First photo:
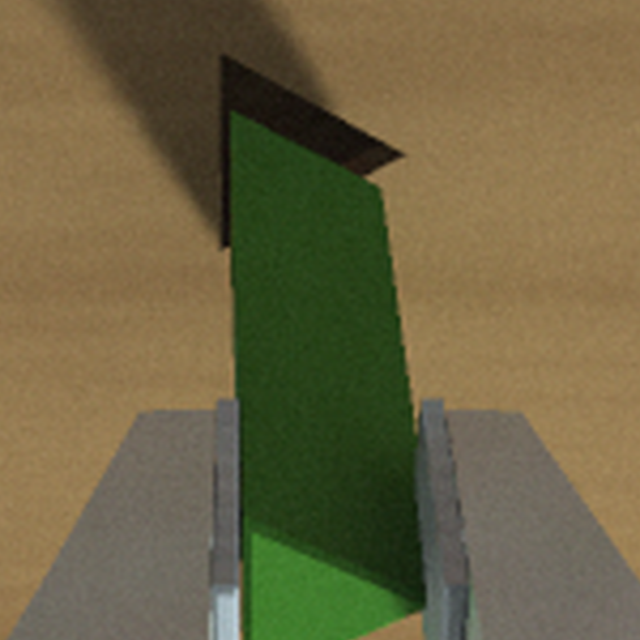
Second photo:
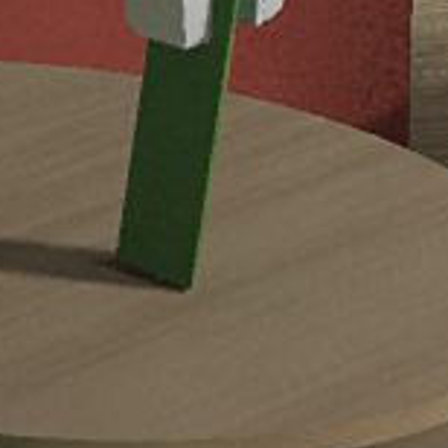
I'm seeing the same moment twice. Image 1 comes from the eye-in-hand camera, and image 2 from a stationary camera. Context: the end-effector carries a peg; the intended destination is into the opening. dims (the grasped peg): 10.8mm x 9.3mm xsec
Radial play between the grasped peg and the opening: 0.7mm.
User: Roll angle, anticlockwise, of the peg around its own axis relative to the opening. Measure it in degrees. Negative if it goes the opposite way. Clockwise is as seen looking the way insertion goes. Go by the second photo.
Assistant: 0

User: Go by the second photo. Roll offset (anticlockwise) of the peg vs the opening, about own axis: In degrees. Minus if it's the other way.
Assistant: 0

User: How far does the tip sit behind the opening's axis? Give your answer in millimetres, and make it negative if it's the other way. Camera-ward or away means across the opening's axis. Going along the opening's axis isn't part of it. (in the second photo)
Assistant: -1.1

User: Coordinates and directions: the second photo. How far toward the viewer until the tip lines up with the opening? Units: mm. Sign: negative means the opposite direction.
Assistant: -1.1

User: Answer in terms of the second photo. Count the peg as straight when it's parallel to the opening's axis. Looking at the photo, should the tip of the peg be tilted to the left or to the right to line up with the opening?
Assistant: To the right.

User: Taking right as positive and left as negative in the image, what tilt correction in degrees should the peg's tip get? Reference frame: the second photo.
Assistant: 4°

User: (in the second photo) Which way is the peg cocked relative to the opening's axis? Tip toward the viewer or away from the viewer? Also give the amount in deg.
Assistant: away, 1°

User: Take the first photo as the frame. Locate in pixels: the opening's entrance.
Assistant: [282, 154]

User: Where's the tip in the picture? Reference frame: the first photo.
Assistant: [280, 185]

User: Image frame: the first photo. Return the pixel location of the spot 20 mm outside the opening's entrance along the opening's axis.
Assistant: [287, 316]

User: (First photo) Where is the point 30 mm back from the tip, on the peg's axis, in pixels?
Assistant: [301, 485]

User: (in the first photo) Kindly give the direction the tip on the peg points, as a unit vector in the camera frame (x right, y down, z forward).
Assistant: [-0.03, -0.64, 0.76]

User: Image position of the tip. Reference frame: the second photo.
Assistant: [168, 270]

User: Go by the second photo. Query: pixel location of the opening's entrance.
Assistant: [155, 269]

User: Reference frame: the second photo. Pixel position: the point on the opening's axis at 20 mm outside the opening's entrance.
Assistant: [167, 106]

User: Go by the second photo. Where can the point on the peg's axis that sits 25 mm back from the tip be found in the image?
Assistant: [199, 69]

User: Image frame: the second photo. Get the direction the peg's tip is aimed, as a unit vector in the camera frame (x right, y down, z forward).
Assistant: [-0.09, 0.96, 0.28]

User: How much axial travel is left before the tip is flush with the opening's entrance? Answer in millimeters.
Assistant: 0.4 mm

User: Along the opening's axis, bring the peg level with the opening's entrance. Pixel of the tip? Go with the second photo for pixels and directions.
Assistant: [168, 274]

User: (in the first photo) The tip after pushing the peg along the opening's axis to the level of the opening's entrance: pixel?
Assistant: [280, 182]

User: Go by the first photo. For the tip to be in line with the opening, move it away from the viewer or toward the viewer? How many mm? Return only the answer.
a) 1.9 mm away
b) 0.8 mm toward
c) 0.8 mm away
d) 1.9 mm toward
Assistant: d

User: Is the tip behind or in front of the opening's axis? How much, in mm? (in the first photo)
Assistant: behind, 1.9 mm

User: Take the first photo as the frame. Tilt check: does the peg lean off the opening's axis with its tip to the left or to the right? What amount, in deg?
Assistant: left, 1°
